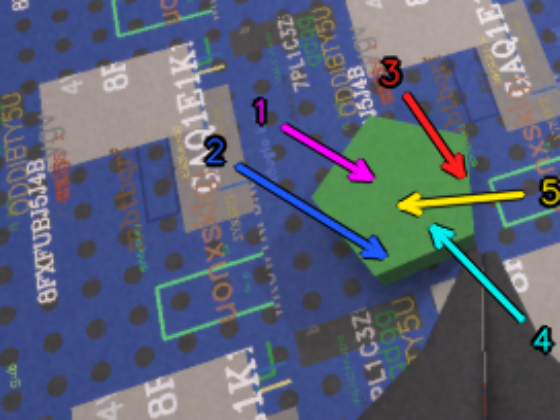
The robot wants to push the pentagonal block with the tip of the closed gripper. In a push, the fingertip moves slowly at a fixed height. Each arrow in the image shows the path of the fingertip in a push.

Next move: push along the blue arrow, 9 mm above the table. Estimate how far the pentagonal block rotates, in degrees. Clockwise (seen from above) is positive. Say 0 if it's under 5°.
-36
